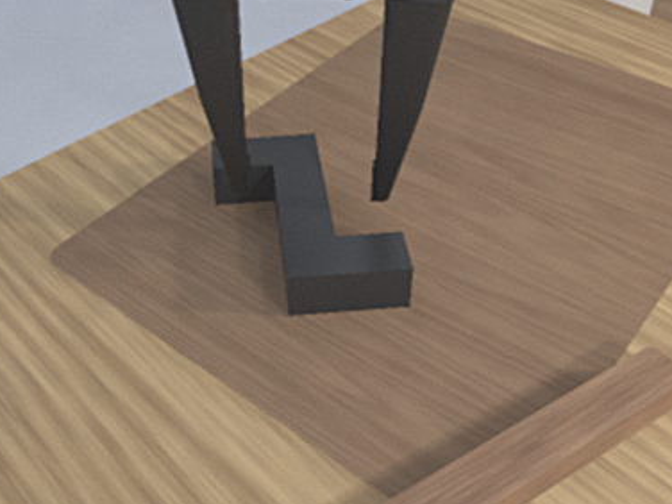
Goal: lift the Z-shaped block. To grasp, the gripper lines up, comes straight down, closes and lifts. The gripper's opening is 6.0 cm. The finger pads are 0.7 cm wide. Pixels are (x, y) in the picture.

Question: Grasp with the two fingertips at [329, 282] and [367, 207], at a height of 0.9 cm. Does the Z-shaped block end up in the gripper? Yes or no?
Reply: No
